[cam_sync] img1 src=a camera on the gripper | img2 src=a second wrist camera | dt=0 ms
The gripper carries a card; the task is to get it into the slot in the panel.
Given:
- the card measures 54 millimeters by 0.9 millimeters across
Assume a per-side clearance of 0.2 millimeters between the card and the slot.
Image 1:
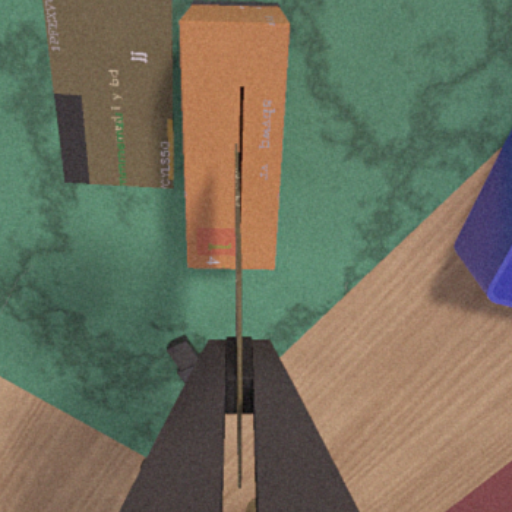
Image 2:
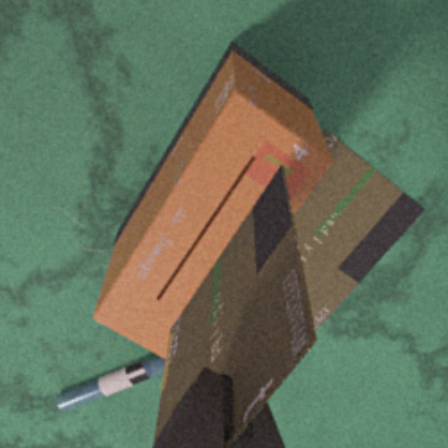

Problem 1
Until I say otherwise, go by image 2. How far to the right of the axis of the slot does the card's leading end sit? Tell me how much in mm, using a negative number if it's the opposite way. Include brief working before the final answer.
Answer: Tip at (223, 253), slot at (202, 232)
Gap along the axis ≈ 32.8 mm
Pushed straight in, it lands at (222, 209)
Its miss has a component of 19.2 px right
Scale that way ≈ 3.3 px/mm
Offset = 19.2 / 3.3 = 5.8 mm
So: 5.8
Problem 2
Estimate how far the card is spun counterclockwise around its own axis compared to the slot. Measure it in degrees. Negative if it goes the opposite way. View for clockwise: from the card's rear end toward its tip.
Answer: 1
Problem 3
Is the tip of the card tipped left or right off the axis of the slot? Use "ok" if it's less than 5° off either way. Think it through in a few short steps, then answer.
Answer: Tip at (223, 253)
50 mm back along its center line: (220, 349)
If it were straight, that would be at (223, 349)
The difference has a component of 3.2 px left
At about 4.83 px/mm, that's 3.2 / 4.83 = 0.7 mm
Its rear end leans asin(0.7 / 50) = 1° that way, so its tip points right
So: ok
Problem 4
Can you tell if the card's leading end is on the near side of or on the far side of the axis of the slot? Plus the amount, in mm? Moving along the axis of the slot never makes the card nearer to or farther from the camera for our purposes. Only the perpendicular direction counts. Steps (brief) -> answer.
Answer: Image 2: tip at (223, 253), slot at (202, 232)
Image 1: tip at (236, 231), slot at (240, 170)
Let g be the gap along the axis, d the offset away from image 2's camera, and s the offset to the right in image 2
s ≈ 5.8 mm
In image 2 it looks 4.9 mm out along the axis: 0.36 g + 0.93 d - 0.03 s = 4.9
In image 1 it looks 18.5 mm out along the axis: 0.29 g - 0.83 d + 0.48 s = 18.5
Solving: g = 33.1 mm, d = -7.4 mm
So: 7.4 mm to the near side
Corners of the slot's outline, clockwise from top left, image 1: (240, 89), (244, 89), (240, 239), (237, 239)
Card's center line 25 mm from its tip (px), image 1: (237, 265)
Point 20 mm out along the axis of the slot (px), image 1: (240, 188)
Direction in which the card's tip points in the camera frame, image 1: [-0.01, -0.59, 0.81]
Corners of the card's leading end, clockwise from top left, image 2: (277, 169), (280, 171), (175, 326), (172, 325)
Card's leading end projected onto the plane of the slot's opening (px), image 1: (236, 195)
